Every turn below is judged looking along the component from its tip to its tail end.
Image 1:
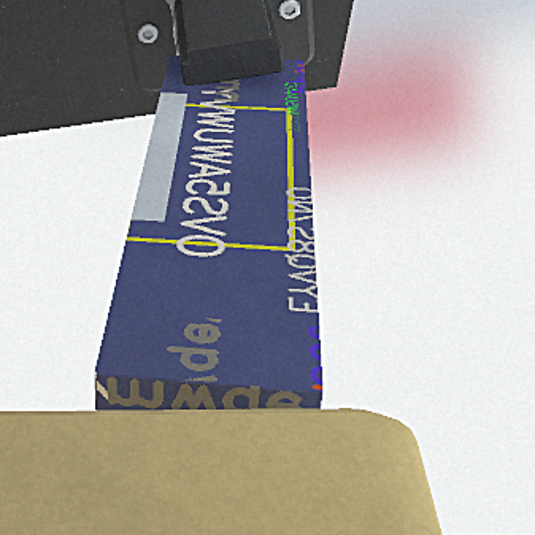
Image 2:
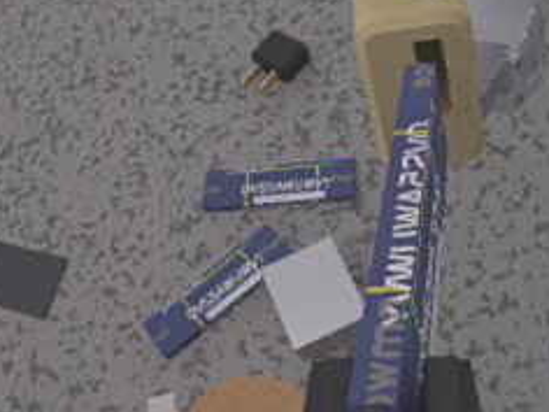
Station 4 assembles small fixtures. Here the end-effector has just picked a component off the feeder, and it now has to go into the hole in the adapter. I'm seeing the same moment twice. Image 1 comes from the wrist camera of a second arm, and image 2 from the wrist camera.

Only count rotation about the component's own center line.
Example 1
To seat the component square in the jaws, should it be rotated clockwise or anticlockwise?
anticlockwise
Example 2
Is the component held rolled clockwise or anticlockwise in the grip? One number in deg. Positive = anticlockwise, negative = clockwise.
-9
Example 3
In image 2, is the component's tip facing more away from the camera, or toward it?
away
